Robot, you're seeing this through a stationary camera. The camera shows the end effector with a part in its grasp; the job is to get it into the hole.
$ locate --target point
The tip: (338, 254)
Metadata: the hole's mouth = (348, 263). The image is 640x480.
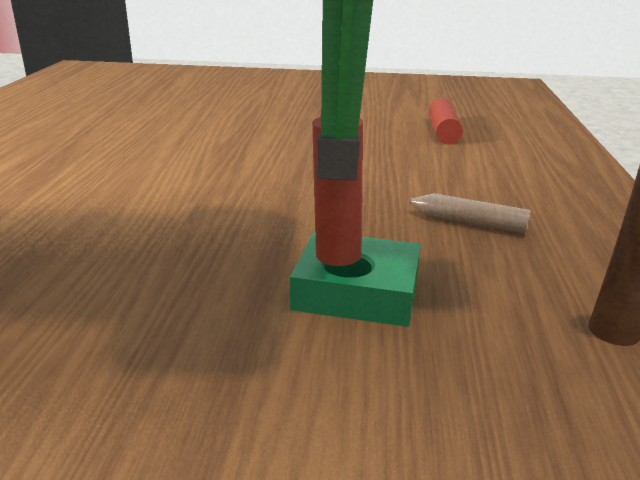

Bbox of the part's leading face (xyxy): [315, 243, 361, 265]
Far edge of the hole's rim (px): (348, 252)
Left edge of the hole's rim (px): (325, 262)
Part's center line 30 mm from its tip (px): (338, 197)
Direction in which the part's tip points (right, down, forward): [0.02, 0.89, 0.46]
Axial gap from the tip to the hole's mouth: 5 mm
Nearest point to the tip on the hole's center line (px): (348, 254)
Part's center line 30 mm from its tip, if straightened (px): (340, 197)
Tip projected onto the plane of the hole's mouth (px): (338, 263)
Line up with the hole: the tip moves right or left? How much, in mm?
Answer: Right, 5 mm
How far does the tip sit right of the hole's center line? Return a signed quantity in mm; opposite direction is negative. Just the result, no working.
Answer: -5
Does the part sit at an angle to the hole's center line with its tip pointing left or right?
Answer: Right
